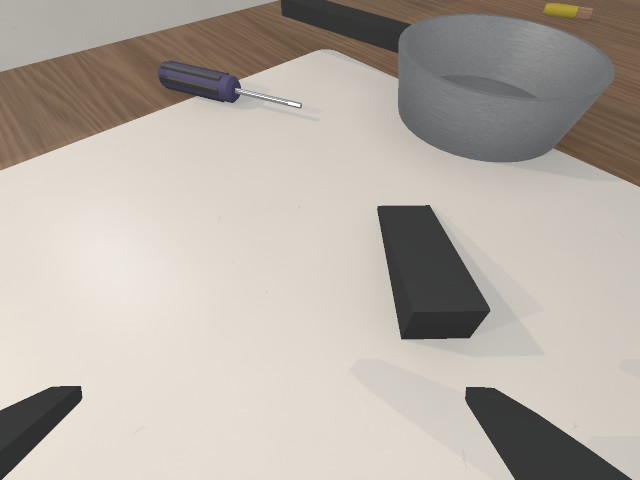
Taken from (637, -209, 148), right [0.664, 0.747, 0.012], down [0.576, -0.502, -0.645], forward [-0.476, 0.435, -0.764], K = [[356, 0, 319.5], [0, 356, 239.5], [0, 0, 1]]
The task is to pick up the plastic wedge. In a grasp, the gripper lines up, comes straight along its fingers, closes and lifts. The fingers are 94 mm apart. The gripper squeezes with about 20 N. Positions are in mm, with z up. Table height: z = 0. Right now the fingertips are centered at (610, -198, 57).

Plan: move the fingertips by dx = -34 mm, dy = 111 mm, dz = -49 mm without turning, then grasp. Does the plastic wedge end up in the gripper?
Yes.

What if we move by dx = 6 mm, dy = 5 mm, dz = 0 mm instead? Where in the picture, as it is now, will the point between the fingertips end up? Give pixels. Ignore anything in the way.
(306, 397)

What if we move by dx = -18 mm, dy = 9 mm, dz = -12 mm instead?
(267, 337)

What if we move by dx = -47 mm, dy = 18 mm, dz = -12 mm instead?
(239, 264)

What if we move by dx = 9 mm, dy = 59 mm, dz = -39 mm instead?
(419, 338)

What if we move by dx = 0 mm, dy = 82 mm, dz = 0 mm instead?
(465, 229)
